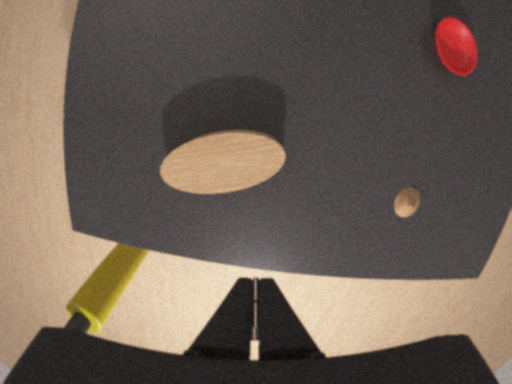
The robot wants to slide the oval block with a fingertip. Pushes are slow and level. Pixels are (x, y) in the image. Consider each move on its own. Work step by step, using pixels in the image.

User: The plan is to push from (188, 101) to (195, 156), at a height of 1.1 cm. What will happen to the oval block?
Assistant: Center of mass: (221, 161)
Looking along the push, its line passes 3.1 cm right of the center of mass.
Pushing on the right turns it counterclockwise.
Answer: It slides, and turns counterclockwise by about 20° (seen from above).

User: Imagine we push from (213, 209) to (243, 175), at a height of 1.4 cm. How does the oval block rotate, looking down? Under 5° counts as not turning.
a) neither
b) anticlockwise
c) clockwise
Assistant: Center of mass: (221, 161)
Looking along the push, its line passes 3.0 cm right of the center of mass.
Pushing on the right turns it counterclockwise.
Answer: b

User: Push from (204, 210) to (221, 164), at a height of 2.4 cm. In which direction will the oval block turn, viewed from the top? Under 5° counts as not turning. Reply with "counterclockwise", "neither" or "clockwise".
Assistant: Center of mass: (221, 161)
Looking along the push, its line passes 0.1 cm right of the center of mass.
That leaves almost no lever to turn it.
Answer: neither

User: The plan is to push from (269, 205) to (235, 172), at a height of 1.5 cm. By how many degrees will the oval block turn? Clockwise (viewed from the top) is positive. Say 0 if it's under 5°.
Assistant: Center of mass: (221, 161)
Looking along the push, its line passes 0.1 cm right of the center of mass.
That leaves almost no lever to turn it.
Answer: 0

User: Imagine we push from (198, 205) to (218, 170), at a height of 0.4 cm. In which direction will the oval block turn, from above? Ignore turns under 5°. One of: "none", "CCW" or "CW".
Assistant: Center of mass: (221, 161)
Looking along the push, its line passes 0.2 cm right of the center of mass.
That leaves almost no lever to turn it.
Answer: none
